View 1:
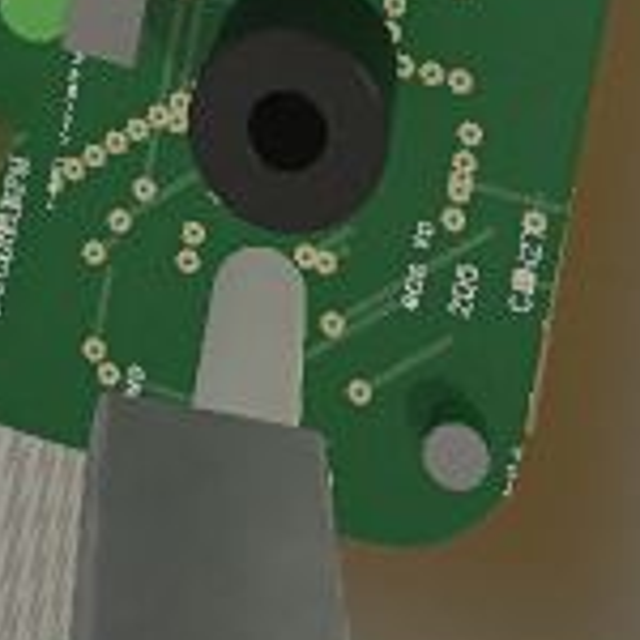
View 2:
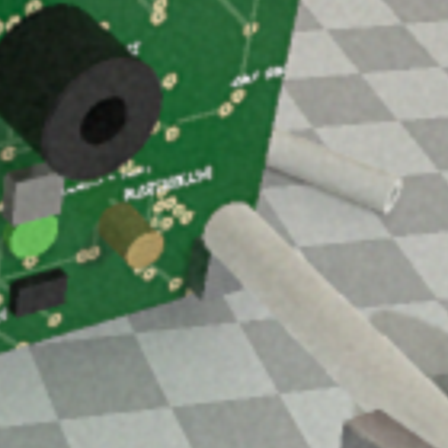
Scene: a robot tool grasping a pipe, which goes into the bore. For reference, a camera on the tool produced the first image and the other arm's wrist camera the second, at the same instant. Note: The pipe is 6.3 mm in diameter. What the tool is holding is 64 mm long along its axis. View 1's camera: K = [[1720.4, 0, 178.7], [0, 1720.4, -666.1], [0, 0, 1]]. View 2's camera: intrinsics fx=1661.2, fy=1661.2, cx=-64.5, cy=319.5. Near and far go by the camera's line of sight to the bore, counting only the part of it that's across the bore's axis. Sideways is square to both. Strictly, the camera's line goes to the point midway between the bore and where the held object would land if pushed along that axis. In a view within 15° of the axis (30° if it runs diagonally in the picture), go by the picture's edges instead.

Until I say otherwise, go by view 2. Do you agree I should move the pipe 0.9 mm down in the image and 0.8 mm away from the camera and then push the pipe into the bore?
Not yet. Tilt the pipe's tail end 7 deg away from the camera, pivoting on its tip. Then make that move, and guide it straight in.
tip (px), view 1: [259, 295]
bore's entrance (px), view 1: [286, 133]
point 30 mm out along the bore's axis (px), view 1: [230, 328]
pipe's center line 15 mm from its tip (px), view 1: [246, 406]
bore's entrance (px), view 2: [104, 122]
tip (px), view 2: [229, 228]
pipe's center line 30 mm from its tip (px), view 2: [390, 389]
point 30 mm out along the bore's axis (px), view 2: [254, 263]
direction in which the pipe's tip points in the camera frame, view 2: [-0.37, -0.55, 0.75]
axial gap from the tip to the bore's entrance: 24.9 mm
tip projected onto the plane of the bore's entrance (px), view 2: [106, 113]
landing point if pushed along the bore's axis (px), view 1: [301, 138]
